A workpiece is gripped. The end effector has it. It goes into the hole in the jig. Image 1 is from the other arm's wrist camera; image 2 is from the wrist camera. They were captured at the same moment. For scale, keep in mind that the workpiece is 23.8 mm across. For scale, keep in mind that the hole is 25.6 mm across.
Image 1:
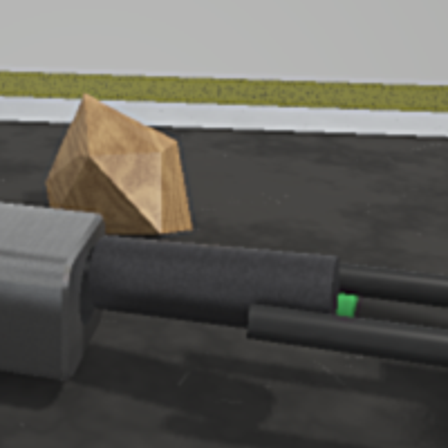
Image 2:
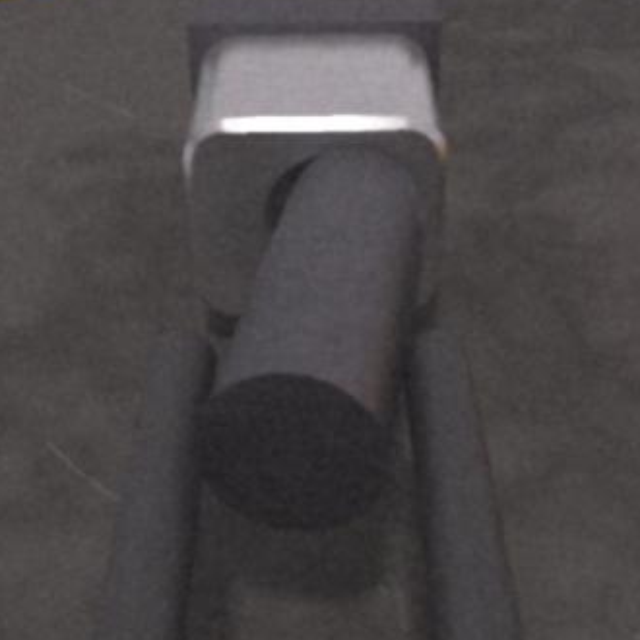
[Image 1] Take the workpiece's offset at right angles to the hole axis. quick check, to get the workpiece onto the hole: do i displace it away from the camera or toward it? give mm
toward the camera, 2.1 mm
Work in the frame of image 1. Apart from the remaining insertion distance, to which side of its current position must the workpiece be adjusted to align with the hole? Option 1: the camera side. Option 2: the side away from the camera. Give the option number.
1
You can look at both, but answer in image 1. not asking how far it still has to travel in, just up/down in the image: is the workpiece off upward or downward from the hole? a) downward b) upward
b
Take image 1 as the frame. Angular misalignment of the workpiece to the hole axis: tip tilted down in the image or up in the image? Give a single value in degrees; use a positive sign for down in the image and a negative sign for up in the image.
0.9
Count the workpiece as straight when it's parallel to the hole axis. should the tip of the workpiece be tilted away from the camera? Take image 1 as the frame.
no
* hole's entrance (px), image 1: (90, 285)
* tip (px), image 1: (103, 272)
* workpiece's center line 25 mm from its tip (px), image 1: (177, 280)
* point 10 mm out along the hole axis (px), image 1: (120, 289)
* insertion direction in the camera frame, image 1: [-0.97, -0.10, 0.24]
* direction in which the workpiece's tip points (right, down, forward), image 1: [-0.91, -0.06, 0.40]
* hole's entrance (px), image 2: (333, 217)
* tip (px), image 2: (356, 211)
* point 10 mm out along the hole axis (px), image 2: (334, 246)
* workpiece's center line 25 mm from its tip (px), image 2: (338, 277)
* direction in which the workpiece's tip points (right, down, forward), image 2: [0.13, -0.47, 0.87]
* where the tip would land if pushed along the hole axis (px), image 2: (355, 203)
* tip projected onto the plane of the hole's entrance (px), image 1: (93, 271)
